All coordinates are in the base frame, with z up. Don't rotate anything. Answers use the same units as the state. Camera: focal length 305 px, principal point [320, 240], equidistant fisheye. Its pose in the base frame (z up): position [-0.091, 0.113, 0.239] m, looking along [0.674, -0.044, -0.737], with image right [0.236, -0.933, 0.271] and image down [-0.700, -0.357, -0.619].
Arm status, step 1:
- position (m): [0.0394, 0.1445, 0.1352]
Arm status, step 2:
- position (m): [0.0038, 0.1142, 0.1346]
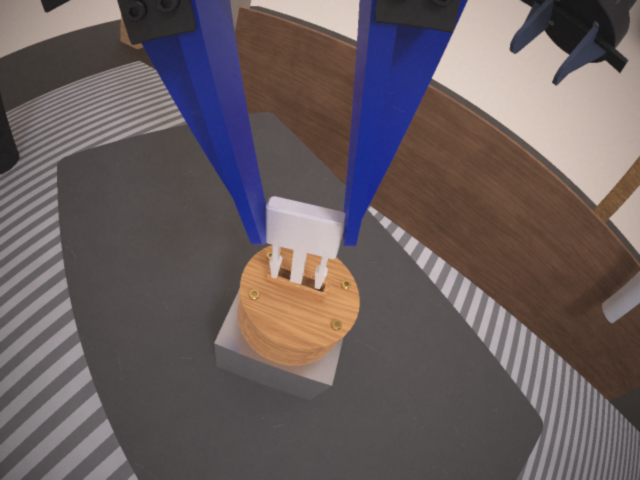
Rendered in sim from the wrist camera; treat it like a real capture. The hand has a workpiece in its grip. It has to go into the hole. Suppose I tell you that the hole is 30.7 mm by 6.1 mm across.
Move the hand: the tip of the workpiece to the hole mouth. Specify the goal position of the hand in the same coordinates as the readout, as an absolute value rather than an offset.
[0.0071, 0.1128, 0.1310]
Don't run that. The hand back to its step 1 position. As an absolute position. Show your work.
Now at [0.0038, 0.1142, 0.1346]
Move by [0.0356, 0.0303, 0.0006]
x: 0.0038 + 0.0356 = 0.0394
y: 0.1142 + 0.0303 = 0.1445
z: 0.1346 + 0.0006 = 0.1352
Final answer: [0.0394, 0.1445, 0.1352]
